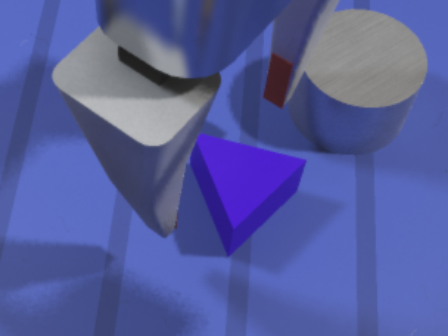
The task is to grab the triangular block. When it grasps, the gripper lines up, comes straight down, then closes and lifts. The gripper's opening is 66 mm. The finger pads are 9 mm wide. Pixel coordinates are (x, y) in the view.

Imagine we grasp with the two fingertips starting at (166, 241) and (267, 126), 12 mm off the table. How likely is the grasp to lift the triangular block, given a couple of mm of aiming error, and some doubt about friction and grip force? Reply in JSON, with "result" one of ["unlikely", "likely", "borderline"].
{"result": "borderline"}
